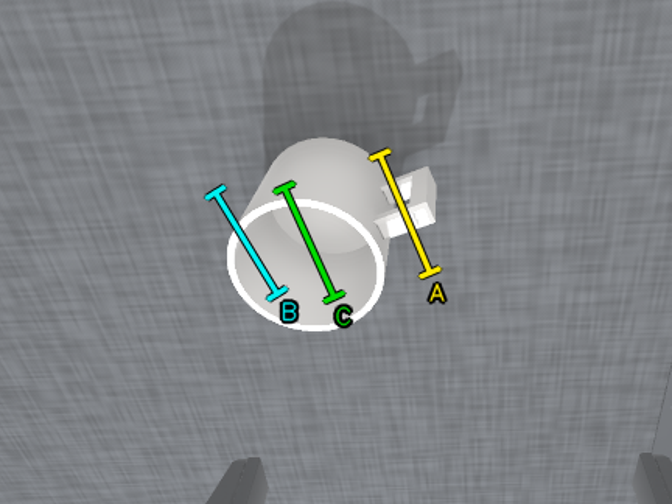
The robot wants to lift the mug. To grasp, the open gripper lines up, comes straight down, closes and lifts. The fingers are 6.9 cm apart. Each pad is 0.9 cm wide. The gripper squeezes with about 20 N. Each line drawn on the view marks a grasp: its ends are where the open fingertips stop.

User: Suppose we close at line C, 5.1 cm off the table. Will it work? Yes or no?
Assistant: No
